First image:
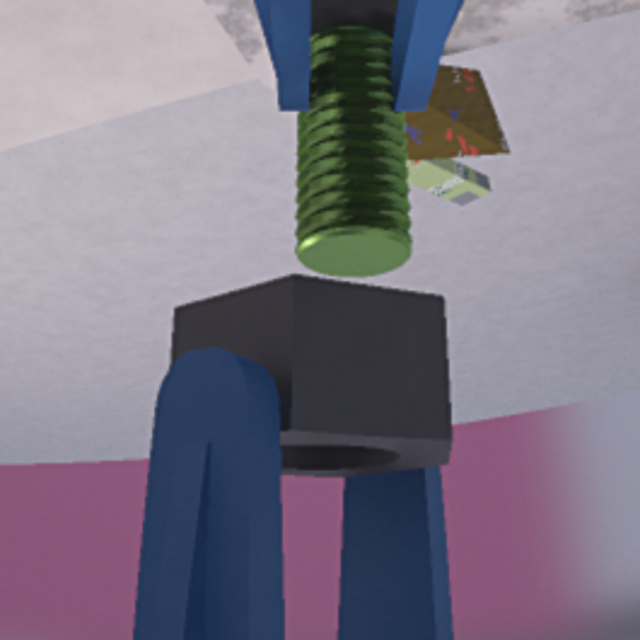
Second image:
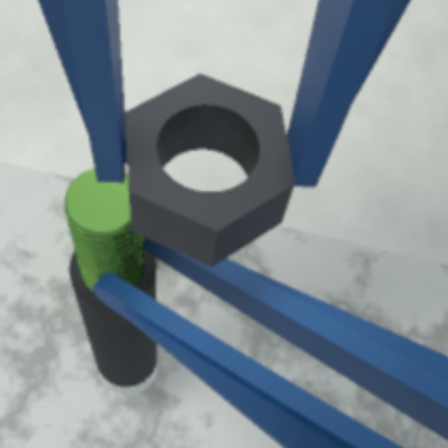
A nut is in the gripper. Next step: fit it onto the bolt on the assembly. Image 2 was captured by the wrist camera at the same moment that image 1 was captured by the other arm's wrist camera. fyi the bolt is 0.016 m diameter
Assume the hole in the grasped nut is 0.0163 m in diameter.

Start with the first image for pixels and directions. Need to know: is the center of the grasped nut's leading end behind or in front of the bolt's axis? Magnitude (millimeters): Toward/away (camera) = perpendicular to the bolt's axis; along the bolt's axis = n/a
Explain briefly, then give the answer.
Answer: The first image: leading end at (316, 326), bolt at (354, 257)
The second image: leading end at (203, 189), bolt at (102, 198)
Let g be the gap along the axis, d the offset away from the first image's camera, and s the offset to the right in the first image
s ≈ -4.4 mm
In the first image it looks 6.9 mm out along the axis: 0.92 g + 0.39 d + 0.01 s = 6.9
In the second image it looks 17.6 mm across the axis (right is positive): -0.74 d - 0.67 s = 17.6
Solving: g = 15.9 mm, d = -19.8 mm
Answer: 19.8 mm in front
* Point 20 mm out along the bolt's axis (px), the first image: (356, 406)
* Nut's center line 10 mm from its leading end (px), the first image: (316, 422)
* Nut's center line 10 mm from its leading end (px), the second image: (207, 158)
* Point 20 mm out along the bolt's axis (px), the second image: (94, 142)
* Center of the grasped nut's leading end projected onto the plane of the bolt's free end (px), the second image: (199, 230)
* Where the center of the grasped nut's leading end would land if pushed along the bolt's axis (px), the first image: (317, 187)
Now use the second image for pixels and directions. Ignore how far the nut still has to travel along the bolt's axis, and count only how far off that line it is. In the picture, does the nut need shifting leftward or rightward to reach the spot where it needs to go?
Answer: It needs shifting leftward.
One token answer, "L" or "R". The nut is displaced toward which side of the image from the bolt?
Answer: R
